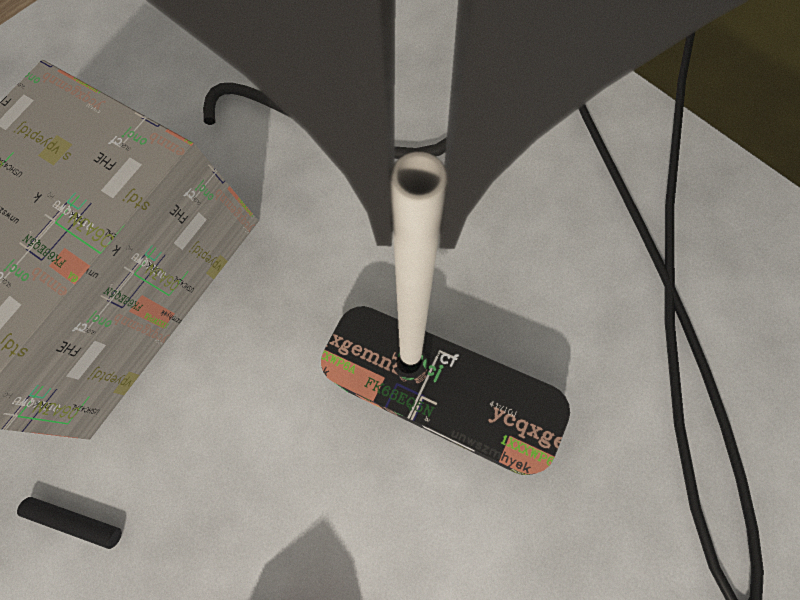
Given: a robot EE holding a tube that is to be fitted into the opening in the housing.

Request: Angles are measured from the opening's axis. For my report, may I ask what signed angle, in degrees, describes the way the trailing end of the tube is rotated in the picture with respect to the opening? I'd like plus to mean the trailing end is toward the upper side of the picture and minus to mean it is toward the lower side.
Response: -2.4°
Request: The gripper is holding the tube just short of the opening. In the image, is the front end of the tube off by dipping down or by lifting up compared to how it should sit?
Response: up
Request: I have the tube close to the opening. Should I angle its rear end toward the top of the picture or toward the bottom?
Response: Top
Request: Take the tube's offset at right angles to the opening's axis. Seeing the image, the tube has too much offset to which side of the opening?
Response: The right
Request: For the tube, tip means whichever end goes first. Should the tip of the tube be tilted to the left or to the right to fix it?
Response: The tip should be tilted to the right.
